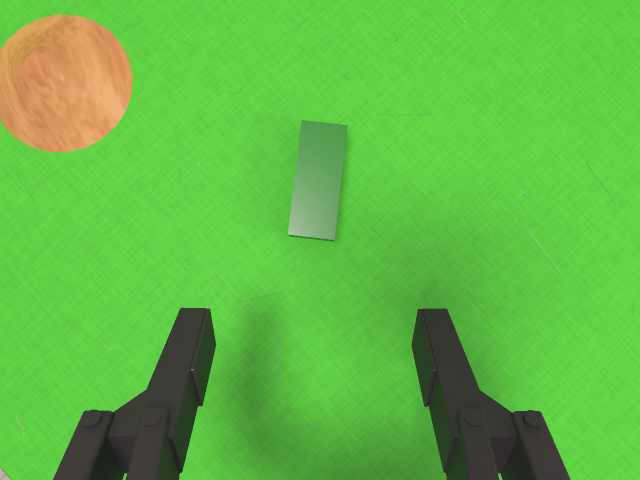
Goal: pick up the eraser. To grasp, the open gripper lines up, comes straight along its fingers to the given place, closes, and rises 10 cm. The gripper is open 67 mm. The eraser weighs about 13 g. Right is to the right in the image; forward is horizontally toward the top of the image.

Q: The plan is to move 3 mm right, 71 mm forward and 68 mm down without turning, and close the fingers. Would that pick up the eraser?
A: Yes
